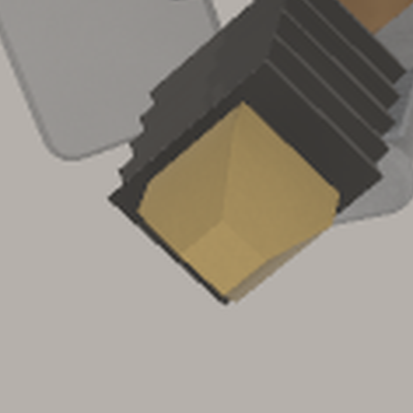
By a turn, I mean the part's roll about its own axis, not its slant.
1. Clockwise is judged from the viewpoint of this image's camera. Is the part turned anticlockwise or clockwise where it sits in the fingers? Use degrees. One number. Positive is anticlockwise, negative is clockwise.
28
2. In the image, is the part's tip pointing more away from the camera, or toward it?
toward
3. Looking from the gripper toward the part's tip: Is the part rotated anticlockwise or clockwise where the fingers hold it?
clockwise
